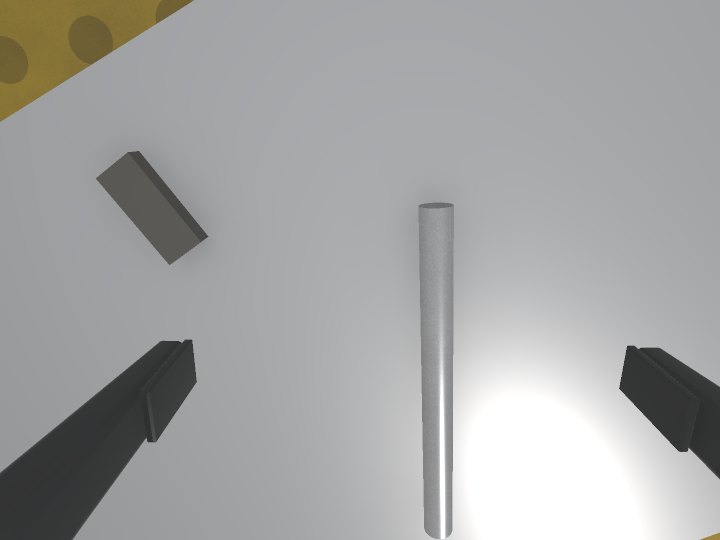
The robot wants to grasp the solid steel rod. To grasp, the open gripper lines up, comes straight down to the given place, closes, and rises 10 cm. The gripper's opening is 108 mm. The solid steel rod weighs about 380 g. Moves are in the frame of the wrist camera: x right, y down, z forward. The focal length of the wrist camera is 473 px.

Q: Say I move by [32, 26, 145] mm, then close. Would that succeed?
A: Yes
